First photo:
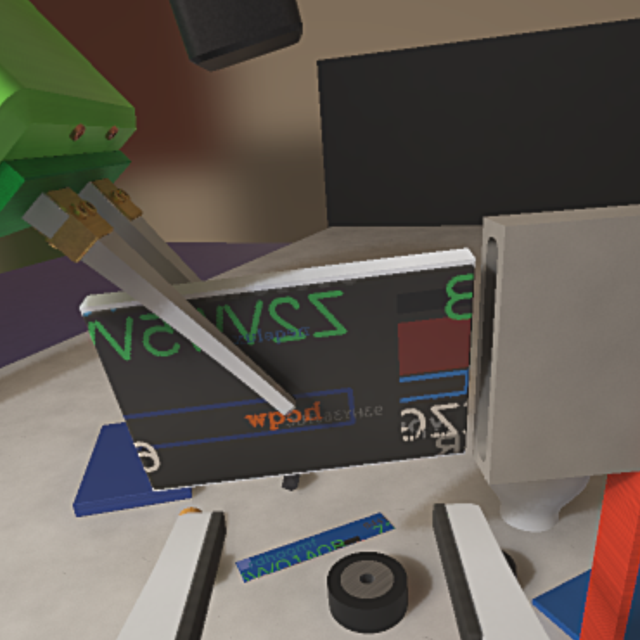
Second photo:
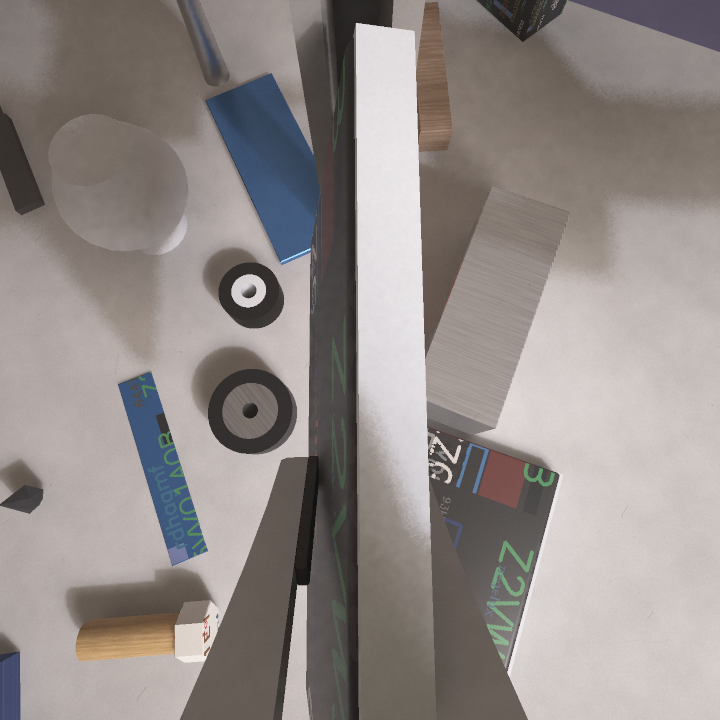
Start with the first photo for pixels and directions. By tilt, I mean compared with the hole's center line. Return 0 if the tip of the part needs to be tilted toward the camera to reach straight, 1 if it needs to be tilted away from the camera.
1
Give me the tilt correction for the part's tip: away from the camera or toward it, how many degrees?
Away from the camera, 2°
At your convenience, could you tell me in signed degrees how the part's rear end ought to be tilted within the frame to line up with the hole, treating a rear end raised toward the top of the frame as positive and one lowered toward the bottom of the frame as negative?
+2°
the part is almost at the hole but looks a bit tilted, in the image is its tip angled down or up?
its tip is angled up.
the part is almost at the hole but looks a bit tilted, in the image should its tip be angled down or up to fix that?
its tip should be angled down.
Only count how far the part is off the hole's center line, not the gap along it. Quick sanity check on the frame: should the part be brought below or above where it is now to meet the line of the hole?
Above
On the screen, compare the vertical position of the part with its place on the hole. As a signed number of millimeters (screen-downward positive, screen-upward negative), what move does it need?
-1 mm
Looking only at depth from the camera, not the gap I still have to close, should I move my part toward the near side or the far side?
Toward the near side.
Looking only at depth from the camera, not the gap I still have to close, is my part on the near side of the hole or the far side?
It's on the far side.
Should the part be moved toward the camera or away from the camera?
toward the camera
